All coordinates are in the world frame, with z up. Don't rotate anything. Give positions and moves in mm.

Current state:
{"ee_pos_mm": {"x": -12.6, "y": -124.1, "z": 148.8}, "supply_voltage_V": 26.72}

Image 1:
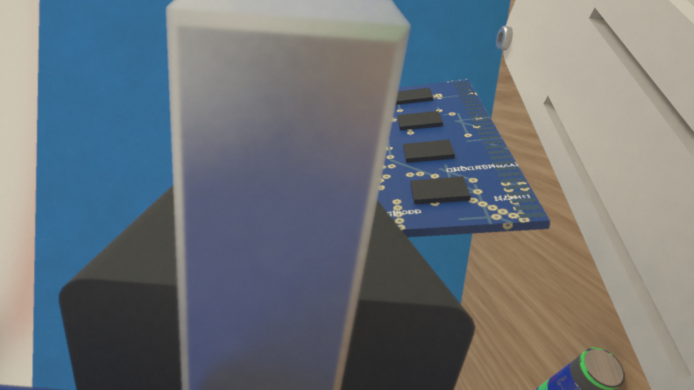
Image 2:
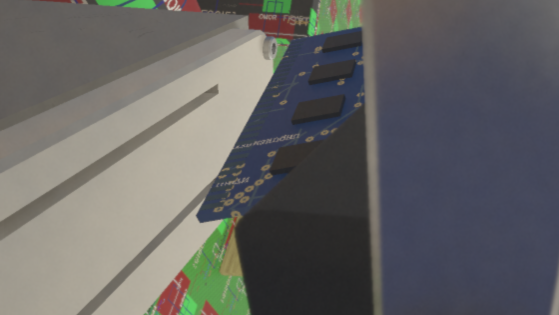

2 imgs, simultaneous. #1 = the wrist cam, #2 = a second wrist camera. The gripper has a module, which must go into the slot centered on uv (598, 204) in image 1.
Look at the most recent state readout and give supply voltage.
26.72 V
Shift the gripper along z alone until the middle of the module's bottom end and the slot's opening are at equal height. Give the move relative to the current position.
{"x": 0.0, "y": 0.0, "z": -13.0}
